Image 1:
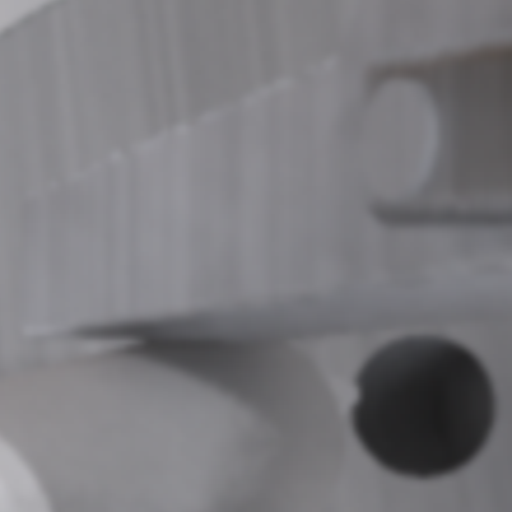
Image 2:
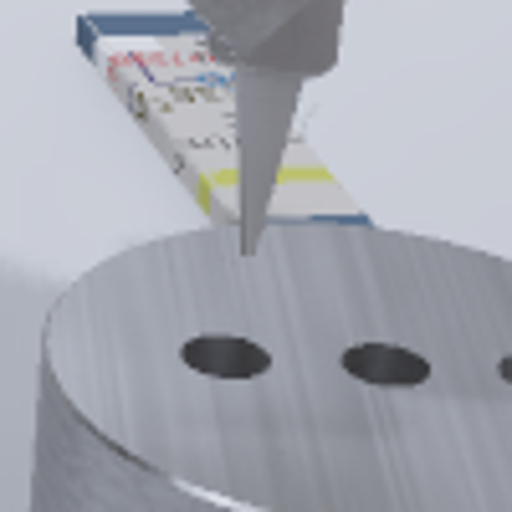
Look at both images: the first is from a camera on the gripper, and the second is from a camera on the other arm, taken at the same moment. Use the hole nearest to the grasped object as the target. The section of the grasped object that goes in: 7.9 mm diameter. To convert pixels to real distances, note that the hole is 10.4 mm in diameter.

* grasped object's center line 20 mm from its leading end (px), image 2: x=270, y=69
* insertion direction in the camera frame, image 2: [-0.11, 0.77, 0.63]
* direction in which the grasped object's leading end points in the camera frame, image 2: [-0.12, 0.86, 0.50]
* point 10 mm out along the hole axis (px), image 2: x=235, y=275
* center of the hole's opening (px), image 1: x=421, y=406
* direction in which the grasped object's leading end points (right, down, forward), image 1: [0.57, -0.11, 0.81]
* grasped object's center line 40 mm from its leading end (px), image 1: x=104, y=484
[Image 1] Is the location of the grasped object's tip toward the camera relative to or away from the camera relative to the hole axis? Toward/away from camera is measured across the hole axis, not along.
away
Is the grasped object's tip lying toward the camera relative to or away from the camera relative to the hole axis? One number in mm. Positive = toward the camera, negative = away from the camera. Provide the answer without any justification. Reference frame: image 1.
-1.2
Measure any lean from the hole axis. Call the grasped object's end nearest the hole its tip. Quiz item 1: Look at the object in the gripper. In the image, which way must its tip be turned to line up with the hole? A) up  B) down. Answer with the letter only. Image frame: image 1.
B
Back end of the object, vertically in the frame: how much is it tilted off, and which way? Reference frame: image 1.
9°, down
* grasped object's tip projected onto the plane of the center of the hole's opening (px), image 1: x=406, y=398
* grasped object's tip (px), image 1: x=347, y=392
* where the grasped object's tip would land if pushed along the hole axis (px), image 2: x=235, y=360
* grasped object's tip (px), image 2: x=248, y=254
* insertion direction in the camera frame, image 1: [0.57, 0.05, 0.82]
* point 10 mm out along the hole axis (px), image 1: x=377, y=401
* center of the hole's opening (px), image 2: x=225, y=356
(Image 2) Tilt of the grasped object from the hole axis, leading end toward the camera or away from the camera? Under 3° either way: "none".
toward
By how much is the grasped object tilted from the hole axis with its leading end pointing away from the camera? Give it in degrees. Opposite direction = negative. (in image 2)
-9
